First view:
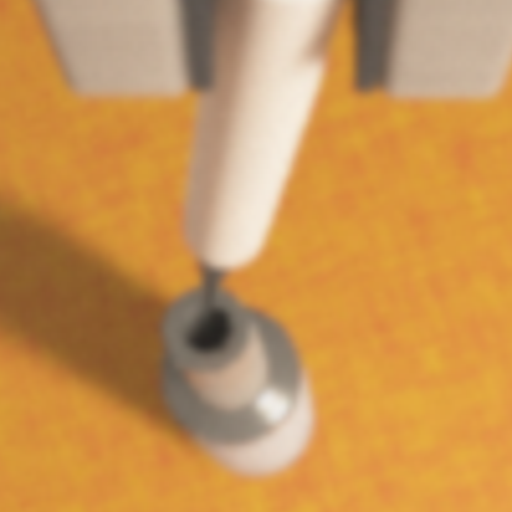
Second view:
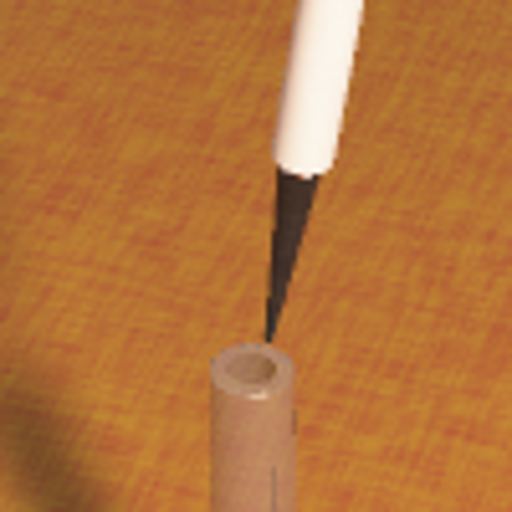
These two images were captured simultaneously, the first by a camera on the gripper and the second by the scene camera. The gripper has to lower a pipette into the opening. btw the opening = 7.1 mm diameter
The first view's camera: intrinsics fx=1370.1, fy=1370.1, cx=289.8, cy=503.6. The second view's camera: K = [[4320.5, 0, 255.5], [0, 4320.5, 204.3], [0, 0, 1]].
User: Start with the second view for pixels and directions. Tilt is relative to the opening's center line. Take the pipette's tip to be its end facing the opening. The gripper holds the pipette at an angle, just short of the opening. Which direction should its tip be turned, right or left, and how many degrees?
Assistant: Right, 7 degrees
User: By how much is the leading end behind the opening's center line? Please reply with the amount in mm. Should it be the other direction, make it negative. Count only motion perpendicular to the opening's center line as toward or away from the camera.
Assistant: 3
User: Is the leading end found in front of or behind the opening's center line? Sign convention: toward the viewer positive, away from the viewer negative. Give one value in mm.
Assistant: -3
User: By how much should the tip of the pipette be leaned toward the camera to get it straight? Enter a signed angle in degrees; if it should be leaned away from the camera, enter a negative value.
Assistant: 5°
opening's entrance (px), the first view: (206, 328)
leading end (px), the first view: (206, 298)
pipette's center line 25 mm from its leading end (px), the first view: (217, 250)
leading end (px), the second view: (268, 339)
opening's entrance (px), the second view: (251, 368)
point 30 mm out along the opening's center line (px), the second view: (252, 199)
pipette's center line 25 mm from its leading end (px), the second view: (292, 210)
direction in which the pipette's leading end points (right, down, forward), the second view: [-0.13, 0.74, 0.66]
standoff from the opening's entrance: 3 mm
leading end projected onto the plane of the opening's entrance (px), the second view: (268, 357)
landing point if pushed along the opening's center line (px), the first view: (208, 303)
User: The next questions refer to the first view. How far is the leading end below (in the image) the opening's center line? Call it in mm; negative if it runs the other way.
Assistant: -4
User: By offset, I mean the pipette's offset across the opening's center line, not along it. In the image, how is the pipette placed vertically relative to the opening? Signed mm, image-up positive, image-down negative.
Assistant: +4 mm
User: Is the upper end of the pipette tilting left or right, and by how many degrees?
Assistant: Right, 9 degrees
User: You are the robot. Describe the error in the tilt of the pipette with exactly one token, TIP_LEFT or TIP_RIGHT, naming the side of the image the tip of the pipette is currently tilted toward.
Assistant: TIP_LEFT
